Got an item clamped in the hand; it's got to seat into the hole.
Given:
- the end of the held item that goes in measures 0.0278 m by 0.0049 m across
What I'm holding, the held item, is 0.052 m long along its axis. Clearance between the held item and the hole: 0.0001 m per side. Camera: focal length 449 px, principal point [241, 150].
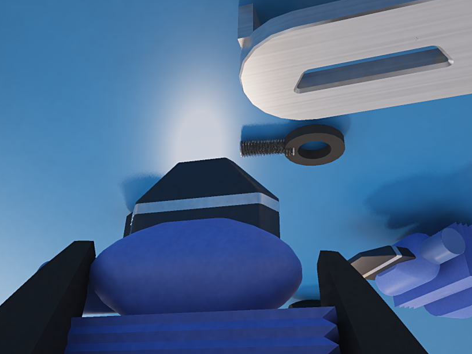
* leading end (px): [203, 162]
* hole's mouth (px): [369, 69]
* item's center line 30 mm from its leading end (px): [191, 329]
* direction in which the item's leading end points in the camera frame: [0.01, -0.84, 0.54]
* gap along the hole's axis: 14.2 mm
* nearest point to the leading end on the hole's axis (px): [381, 132]
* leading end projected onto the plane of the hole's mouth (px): [207, 103]
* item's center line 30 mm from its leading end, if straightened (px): [191, 329]

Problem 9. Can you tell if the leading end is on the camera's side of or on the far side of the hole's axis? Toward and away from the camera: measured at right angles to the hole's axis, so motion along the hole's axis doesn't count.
far side

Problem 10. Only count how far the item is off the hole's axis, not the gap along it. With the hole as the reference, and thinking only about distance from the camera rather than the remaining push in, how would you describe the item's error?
Further from the camera than the target

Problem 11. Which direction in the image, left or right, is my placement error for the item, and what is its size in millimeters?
Left, 31.9 mm

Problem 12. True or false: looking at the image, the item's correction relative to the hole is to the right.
True

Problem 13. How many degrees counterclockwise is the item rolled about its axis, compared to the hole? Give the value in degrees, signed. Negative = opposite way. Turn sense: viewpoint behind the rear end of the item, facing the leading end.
-4
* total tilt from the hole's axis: 0°
